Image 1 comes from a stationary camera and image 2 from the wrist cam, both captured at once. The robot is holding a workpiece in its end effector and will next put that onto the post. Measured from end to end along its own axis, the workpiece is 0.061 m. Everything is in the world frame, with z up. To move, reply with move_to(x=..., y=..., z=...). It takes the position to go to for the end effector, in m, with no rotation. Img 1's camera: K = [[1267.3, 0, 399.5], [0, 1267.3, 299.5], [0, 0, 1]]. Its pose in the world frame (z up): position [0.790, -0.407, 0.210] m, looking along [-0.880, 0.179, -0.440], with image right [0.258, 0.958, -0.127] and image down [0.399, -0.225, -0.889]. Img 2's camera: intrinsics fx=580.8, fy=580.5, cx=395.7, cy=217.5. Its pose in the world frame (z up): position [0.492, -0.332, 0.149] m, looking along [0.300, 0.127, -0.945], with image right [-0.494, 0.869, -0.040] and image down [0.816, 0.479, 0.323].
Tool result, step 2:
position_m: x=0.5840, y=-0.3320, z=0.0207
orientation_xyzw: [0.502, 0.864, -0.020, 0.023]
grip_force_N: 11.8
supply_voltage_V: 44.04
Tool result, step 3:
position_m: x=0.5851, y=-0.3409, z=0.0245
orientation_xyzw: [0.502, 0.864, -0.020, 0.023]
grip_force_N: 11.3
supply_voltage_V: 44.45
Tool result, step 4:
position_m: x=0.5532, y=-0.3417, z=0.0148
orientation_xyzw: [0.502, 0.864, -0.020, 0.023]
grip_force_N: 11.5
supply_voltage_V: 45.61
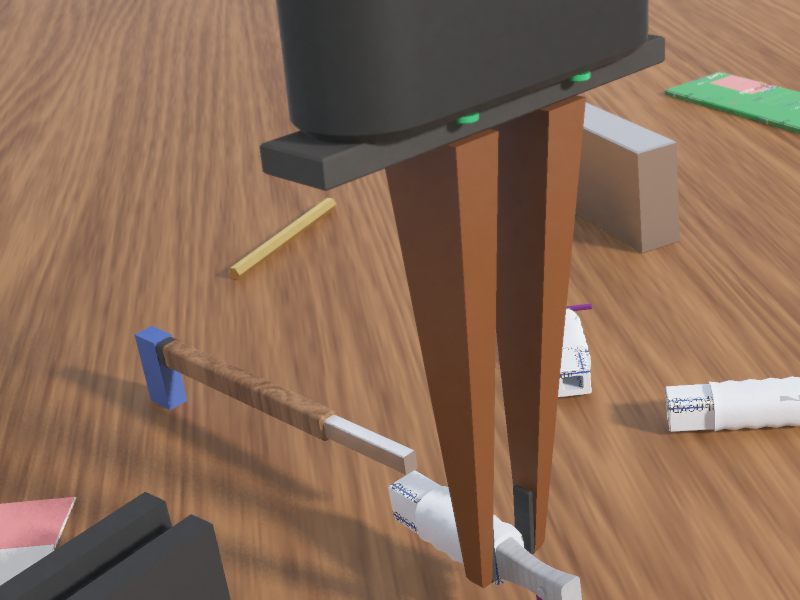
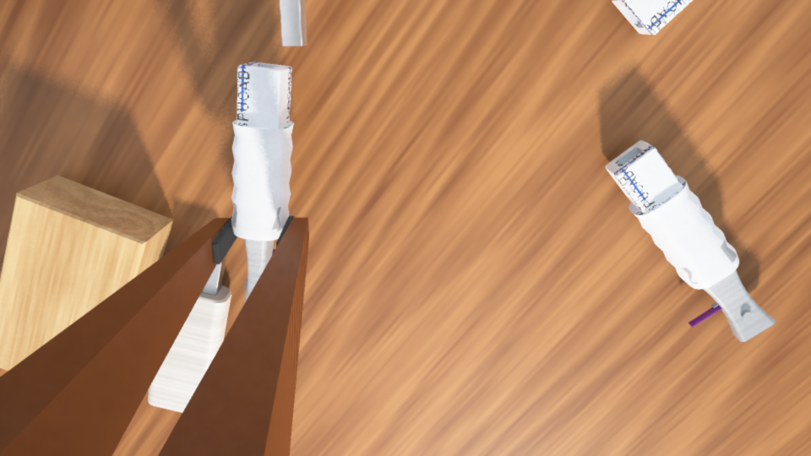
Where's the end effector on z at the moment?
0.0148

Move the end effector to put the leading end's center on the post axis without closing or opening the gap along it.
move_to(x=0.5494, y=-0.3351, z=0.0188)

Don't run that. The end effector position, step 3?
x=0.5851, y=-0.3409, z=0.0245
